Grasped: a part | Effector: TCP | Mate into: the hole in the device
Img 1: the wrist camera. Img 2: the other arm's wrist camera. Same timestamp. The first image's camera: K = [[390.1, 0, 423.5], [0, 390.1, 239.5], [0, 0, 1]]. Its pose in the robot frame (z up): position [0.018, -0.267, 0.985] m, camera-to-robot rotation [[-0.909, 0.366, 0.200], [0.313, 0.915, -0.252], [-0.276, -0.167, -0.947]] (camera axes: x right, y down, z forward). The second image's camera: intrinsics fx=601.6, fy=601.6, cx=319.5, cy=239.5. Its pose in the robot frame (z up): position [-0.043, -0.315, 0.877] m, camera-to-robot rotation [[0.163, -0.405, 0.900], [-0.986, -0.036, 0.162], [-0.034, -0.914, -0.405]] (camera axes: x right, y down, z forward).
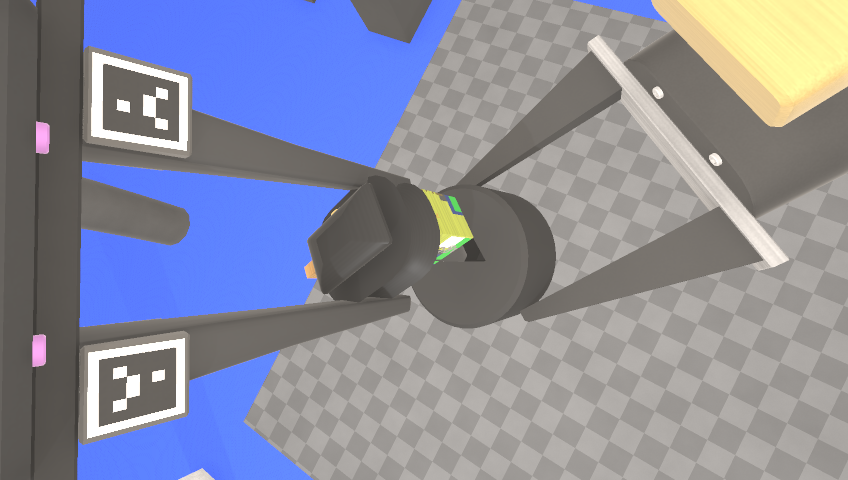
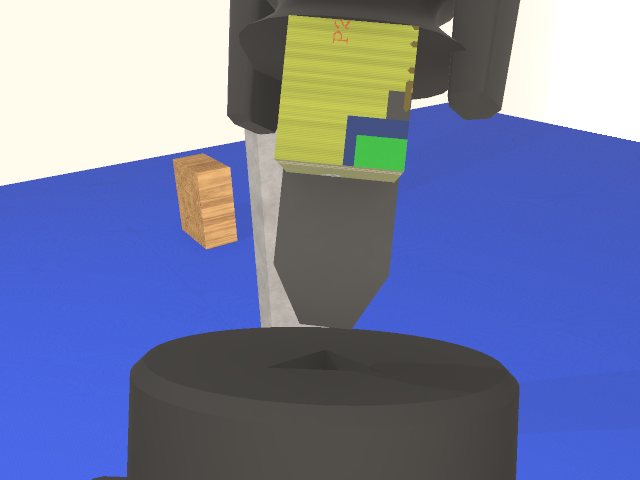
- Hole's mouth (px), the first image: [466, 249]
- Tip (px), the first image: [459, 249]
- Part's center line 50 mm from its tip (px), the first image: [369, 242]
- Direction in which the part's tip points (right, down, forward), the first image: [0.64, 0.06, 0.76]
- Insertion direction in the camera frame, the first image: [0.61, 0.01, 0.79]
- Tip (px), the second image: [326, 324]
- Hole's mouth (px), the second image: [325, 362]
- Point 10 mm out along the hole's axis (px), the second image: [327, 300]
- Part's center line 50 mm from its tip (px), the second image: [357, 14]
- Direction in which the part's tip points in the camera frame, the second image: [-0.10, 0.99, 0.01]
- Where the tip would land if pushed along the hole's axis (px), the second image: [324, 362]
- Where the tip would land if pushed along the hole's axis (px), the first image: [466, 249]

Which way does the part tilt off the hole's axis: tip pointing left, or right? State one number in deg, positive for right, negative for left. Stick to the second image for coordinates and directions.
-4

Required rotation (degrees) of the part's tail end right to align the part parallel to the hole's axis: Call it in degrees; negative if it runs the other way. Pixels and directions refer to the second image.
-4

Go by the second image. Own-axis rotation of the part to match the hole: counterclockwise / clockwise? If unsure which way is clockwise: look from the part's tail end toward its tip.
Counterclockwise
